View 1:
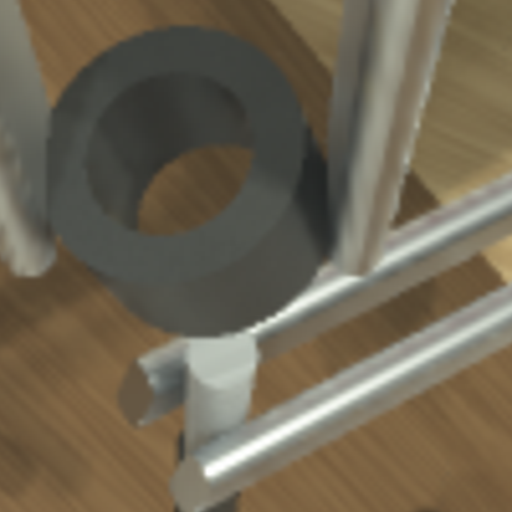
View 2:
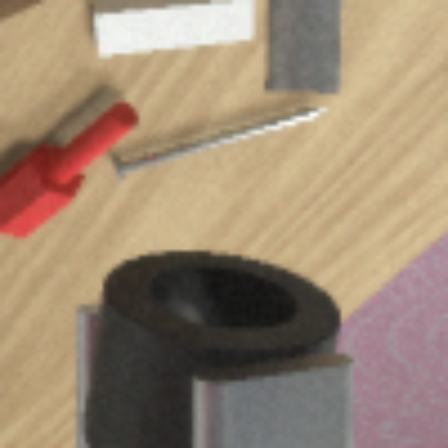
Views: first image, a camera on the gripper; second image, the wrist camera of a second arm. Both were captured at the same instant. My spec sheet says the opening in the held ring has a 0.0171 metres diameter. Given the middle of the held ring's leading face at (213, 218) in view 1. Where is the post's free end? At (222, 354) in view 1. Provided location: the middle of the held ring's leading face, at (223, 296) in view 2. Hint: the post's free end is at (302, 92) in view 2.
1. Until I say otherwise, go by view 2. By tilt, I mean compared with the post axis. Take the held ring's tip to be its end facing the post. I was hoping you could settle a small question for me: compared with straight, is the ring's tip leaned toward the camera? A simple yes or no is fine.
Yes
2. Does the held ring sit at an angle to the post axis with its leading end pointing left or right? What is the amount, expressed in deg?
right, 8°
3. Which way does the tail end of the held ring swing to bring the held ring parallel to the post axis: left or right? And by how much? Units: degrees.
right, 8°
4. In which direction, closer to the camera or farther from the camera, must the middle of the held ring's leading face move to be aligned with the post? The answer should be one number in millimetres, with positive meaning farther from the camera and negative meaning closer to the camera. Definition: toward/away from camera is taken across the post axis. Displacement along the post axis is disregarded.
2.3
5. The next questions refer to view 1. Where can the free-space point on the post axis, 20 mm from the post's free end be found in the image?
(228, 302)
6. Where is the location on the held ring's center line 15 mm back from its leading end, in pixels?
(175, 163)
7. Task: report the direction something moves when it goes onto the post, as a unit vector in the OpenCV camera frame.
[-0.05, 0.22, 0.97]
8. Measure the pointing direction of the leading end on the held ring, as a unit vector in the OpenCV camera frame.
[0.22, 0.23, 0.95]
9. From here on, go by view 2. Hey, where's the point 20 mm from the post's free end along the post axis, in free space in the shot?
(297, 265)
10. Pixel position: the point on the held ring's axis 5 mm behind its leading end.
(217, 336)
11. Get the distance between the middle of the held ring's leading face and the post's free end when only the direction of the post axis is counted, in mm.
23.3 mm
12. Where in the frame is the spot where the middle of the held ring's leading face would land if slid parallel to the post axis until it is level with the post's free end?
(229, 90)
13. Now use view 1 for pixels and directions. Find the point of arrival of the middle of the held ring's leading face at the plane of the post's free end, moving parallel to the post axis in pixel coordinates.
(208, 288)
